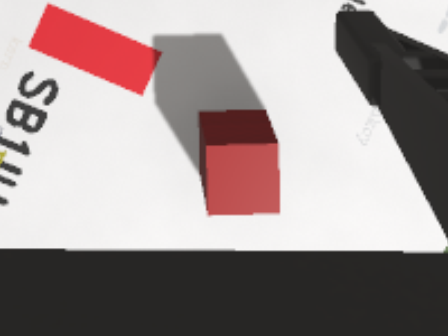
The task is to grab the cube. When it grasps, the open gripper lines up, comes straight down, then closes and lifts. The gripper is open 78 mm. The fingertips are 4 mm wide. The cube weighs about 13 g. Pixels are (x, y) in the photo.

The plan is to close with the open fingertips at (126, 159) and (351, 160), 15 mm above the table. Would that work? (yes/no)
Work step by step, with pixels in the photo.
Way in: clear.
The fingers overlap it by 10 mm from their tips.
Width at the pads: 24 mm
Once gripped, the pads press on it head-on.
Weight: about 13 g
Center of mass: (237, 160), 1 mm horizontally from the middle of where it's gripped
The pads can hold that.
Answer: yes
